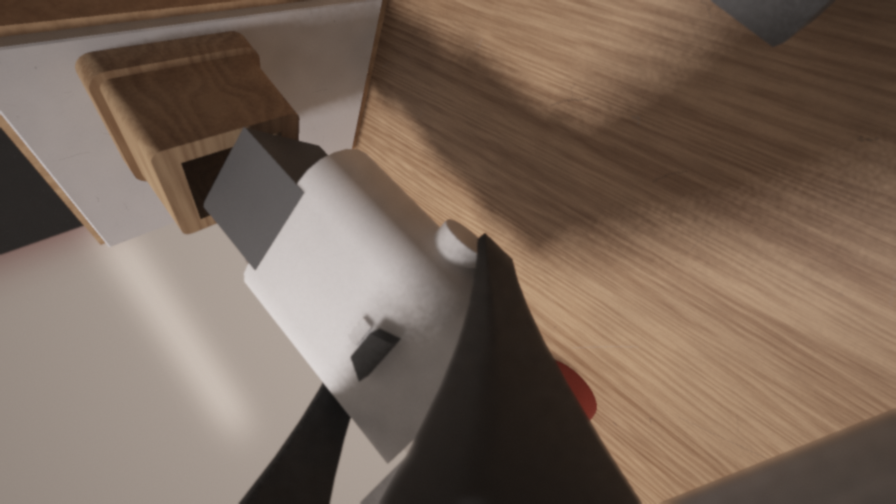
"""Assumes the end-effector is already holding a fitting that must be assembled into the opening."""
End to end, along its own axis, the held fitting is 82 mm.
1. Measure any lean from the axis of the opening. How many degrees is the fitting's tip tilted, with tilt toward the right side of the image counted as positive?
-3°

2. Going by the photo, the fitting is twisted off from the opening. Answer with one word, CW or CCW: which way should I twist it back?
CCW

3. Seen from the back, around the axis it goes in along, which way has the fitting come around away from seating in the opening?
Clockwise

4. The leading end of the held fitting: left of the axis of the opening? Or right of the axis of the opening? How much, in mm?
Right, 6.0 mm

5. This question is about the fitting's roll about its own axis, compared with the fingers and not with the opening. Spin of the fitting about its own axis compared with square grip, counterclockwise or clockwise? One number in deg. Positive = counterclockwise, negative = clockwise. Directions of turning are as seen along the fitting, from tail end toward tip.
0

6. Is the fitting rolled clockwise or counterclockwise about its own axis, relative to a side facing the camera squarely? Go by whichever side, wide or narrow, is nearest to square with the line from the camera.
Counterclockwise

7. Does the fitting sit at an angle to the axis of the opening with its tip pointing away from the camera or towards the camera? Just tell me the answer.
Away

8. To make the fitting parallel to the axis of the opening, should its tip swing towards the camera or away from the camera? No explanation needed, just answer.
Towards

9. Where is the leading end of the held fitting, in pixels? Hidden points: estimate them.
[262, 171]

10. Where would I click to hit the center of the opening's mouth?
[239, 176]

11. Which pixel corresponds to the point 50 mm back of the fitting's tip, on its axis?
[373, 296]

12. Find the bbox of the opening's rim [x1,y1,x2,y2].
[180, 131, 282, 219]

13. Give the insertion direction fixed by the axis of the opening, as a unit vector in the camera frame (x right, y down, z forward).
[-0.63, -0.76, 0.16]

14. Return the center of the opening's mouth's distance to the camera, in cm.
12.7 cm

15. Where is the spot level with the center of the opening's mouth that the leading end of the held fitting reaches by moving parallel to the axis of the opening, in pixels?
[257, 164]
